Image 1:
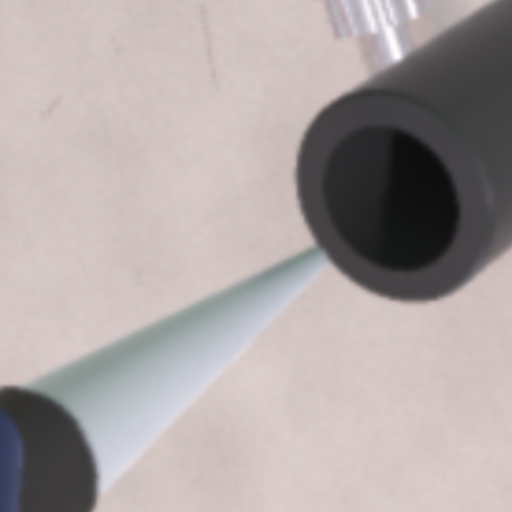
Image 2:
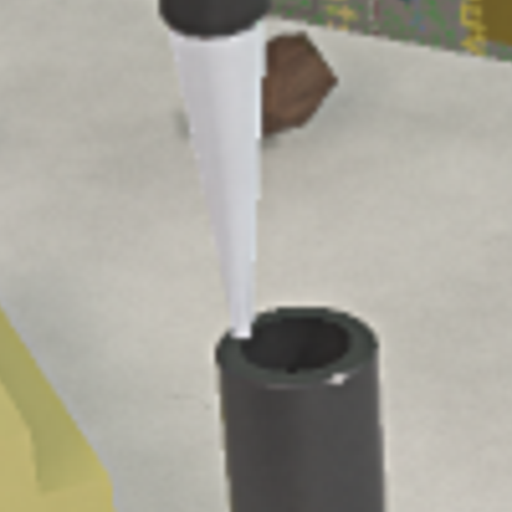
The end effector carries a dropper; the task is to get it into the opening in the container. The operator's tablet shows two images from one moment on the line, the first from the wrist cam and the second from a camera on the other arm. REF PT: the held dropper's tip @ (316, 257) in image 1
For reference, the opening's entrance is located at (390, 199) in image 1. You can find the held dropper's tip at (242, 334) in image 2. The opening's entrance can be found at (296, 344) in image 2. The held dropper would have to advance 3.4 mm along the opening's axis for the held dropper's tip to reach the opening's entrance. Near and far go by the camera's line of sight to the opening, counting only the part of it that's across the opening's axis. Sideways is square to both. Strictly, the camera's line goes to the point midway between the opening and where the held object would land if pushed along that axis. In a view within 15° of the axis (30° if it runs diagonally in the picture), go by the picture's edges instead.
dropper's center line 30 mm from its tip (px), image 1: (92, 417)
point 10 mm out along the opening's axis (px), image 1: (323, 246)
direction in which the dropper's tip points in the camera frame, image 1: [0.57, -0.43, 0.70]
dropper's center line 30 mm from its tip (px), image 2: (220, 75)
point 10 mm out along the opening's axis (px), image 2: (290, 262)
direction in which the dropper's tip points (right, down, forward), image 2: [0.14, 0.87, 0.48]
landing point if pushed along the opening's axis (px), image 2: (244, 362)
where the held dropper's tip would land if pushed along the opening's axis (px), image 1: (339, 241)
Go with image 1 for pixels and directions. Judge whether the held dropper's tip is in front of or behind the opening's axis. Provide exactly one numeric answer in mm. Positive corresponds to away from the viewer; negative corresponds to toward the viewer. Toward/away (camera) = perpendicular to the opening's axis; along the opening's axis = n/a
6
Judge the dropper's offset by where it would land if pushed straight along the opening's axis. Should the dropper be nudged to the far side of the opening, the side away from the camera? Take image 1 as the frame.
No
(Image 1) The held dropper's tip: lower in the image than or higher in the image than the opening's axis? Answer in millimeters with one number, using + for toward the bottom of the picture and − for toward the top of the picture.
0
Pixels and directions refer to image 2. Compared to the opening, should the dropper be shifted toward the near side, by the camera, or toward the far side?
Toward the far side, 3 mm.
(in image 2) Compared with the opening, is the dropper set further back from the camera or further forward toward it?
Further forward
